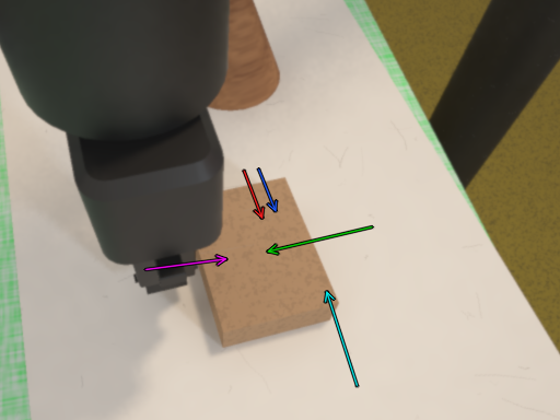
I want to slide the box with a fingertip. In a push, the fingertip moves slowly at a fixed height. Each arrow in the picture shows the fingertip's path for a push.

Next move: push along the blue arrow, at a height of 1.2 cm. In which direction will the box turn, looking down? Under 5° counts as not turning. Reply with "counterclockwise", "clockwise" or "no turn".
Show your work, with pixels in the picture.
The push goes from (258, 169) to (275, 210).
In the picture, it goes mostly down.
The center of mass is at (255, 258).
The push's line passes right of the center of mass.
Pushing down, right of the center of mass, turns it clockwise.
Answer: clockwise
